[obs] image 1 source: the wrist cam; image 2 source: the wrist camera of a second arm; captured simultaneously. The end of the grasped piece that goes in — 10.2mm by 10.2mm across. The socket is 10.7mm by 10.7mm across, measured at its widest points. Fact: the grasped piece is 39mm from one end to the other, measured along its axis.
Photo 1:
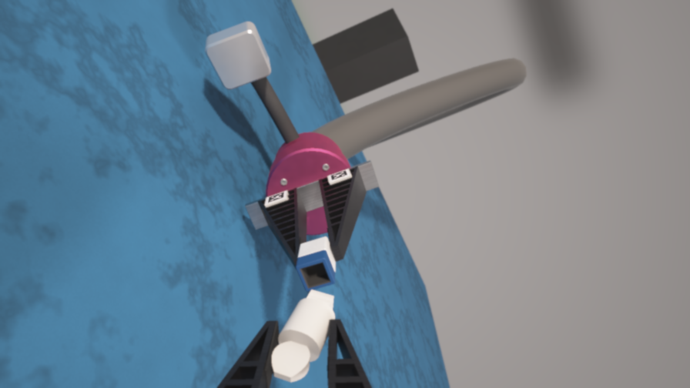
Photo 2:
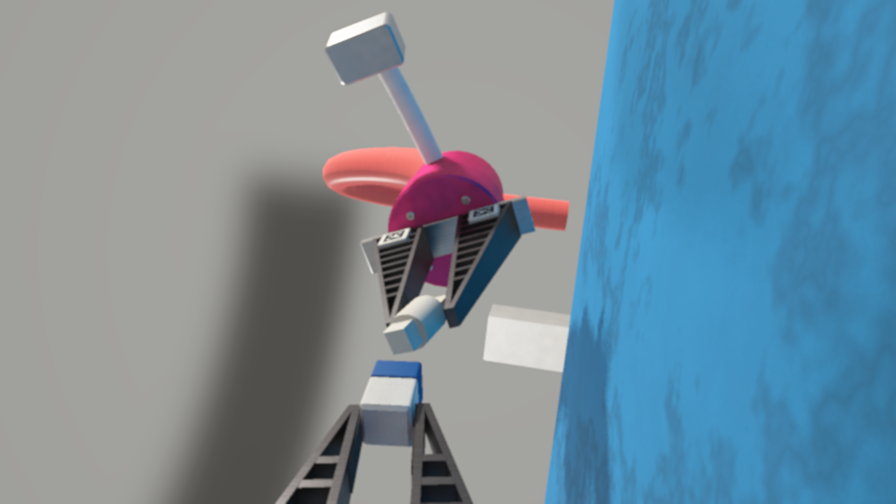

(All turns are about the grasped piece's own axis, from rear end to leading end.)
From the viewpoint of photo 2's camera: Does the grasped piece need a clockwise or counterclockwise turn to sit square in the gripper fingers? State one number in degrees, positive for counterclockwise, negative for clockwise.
-6
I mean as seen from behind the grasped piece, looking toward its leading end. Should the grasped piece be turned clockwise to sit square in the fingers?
no
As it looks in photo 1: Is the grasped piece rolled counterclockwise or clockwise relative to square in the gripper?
clockwise
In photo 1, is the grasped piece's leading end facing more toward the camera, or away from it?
away
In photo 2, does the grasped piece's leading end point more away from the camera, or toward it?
toward
